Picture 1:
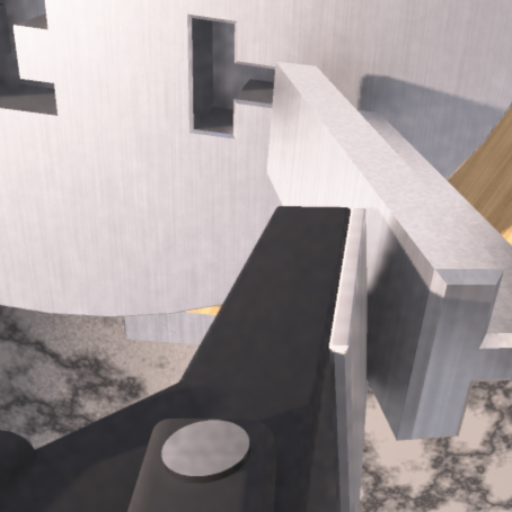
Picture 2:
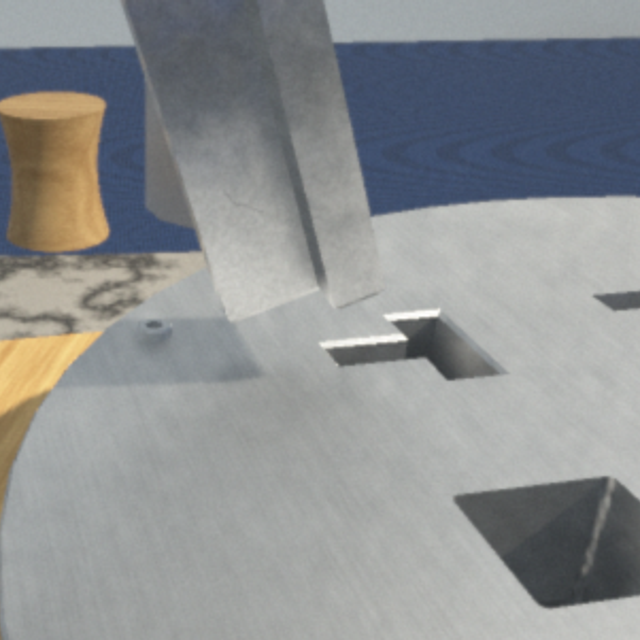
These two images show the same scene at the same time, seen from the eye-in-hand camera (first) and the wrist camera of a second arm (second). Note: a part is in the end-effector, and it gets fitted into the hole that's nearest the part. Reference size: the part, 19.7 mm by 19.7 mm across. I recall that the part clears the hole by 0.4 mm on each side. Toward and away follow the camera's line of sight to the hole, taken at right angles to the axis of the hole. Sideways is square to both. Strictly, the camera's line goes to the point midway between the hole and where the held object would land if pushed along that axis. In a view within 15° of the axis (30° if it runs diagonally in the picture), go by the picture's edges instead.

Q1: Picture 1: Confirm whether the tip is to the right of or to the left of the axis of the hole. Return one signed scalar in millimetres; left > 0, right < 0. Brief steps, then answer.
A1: Tip at (323, 121), hole at (246, 84)
Gap along the axis ≈ 8.5 mm
Pushed straight in, it lands at (328, 109)
Its miss has a component of 83.9 px right
Scale that way ≈ 5.46 px/mm
Offset = 83.9 / 5.46 = 15.4 mm
=> -15.4
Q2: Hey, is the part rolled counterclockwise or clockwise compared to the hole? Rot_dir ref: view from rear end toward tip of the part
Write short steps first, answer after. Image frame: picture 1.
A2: Across its tip, its midline runs from (276, 117) to (369, 125)
Matched to the hole, that would run from (275, 119) to (369, 123)
So it's rolled about 2° clockwise
=> Clockwise
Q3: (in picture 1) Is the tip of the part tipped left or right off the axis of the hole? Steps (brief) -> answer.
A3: Tip at (323, 121)
50 mm back along its center line: (414, 238)
If it were straight, that would be at (286, 231)
The difference has a component of 114.0 px right
At about 7.83 px/mm, that's 114.0 / 7.83 = 14.6 mm
Its rear end leans asin(14.6 / 50) = 17° that way, so its tip points left
=> Left
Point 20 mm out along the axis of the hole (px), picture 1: (224, 111)
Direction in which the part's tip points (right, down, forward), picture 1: [-0.32, -0.53, 0.78]
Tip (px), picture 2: (293, 292)
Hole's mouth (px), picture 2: (401, 347)
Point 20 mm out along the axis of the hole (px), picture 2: (421, 207)
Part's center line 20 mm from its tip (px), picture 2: (255, 155)
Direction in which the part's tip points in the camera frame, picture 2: [0.32, 0.75, 0.58]
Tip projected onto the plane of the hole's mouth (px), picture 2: (289, 349)
